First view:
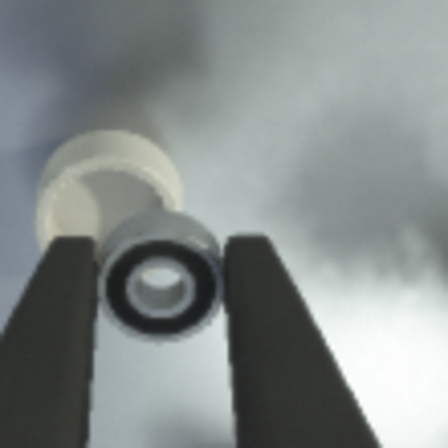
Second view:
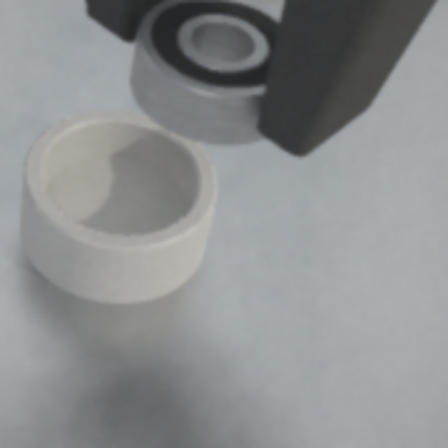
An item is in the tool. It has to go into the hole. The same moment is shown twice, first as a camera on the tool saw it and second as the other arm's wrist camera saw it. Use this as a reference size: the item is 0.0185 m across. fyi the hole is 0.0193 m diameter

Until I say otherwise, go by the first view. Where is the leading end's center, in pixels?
x=161, y=266
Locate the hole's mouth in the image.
x=107, y=225
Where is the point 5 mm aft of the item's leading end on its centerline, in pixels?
x=160, y=283
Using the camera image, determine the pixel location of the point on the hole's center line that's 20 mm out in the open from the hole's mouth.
x=103, y=292
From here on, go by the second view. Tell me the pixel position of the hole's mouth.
x=120, y=174
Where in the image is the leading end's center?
x=212, y=89
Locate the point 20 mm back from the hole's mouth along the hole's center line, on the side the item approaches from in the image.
x=138, y=51
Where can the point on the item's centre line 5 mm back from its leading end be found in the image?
x=220, y=54
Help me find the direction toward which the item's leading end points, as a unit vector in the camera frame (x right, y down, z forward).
[-0.08, 0.73, 0.68]
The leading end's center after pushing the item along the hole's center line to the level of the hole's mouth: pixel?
x=189, y=199
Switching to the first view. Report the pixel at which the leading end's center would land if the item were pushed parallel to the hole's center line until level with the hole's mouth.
x=160, y=207
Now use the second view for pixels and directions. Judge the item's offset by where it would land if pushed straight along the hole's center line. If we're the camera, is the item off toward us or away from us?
toward us
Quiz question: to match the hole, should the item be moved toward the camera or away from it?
Away from it
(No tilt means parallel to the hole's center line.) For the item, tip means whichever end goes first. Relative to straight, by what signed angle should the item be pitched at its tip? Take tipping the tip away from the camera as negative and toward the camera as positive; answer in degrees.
-3°
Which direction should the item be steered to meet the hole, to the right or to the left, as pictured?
It should be steered to the left.
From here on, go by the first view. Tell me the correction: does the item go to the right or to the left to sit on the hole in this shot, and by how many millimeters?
To the left, 8.4 millimeters
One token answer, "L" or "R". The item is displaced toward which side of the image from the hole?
R
